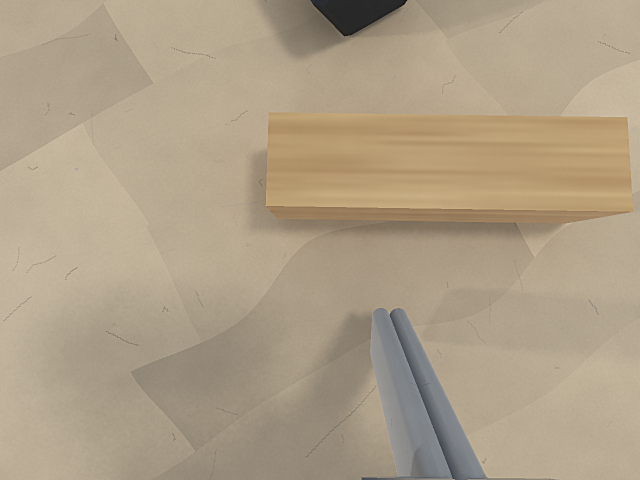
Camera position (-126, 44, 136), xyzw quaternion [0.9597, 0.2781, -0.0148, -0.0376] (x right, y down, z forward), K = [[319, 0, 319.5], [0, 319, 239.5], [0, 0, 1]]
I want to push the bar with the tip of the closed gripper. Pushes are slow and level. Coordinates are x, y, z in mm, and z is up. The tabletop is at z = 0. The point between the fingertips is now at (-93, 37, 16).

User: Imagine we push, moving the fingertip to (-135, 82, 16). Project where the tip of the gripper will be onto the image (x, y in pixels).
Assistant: (356, 171)

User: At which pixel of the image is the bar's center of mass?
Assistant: (432, 173)

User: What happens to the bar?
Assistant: It slides, and turns clockwise by about 20° (seen from above).

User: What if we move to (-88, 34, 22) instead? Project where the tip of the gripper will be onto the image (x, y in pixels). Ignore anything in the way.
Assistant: (399, 347)

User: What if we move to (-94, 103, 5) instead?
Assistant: (463, 188)

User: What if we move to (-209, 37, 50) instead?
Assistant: (59, 131)
